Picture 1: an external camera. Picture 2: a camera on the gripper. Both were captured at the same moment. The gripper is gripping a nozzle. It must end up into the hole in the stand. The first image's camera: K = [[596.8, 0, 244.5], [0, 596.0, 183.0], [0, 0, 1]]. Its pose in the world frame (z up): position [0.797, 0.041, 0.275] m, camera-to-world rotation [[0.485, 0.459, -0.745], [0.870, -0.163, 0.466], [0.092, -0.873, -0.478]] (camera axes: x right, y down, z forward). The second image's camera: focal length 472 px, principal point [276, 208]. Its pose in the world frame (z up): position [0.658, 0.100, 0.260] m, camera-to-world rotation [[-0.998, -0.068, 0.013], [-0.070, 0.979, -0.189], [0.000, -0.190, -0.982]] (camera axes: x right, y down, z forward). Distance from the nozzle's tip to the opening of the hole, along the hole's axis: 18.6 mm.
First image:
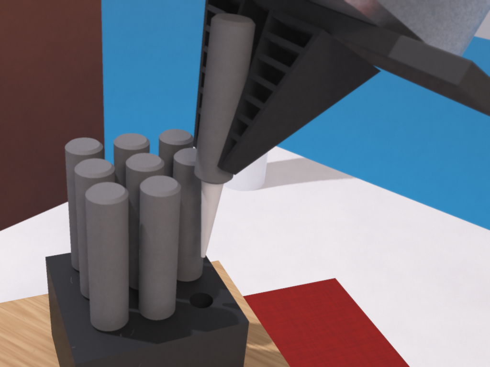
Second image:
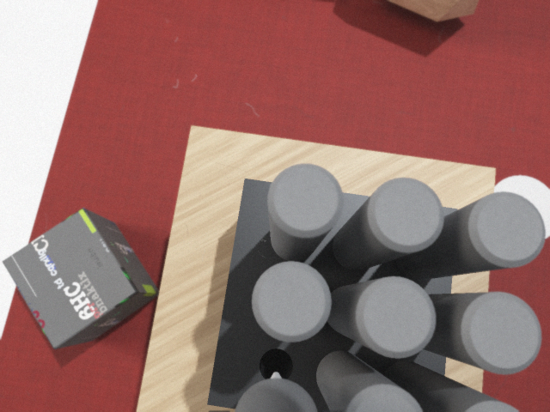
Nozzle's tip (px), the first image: [203, 256]
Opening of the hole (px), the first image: [201, 300]
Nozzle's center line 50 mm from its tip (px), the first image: [221, 112]
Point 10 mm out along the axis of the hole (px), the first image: [203, 277]
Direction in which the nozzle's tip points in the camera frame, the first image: [-0.14, 0.88, 0.45]
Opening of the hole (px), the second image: [276, 366]
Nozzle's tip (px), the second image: [276, 375]
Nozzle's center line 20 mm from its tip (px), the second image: [276, 402]
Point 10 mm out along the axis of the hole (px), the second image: [276, 372]
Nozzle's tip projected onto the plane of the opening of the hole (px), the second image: [276, 363]
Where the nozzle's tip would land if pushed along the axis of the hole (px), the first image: [199, 300]
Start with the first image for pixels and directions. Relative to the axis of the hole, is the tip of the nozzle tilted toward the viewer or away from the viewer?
Toward
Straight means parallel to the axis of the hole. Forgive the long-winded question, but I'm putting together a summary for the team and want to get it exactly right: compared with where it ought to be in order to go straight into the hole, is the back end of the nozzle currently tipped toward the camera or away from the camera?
Away
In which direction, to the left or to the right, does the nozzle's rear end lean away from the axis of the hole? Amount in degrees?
Right, 3°
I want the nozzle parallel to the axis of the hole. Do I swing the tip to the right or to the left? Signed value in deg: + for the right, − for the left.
3
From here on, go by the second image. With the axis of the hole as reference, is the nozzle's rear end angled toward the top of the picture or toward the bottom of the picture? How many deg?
Down, 3°
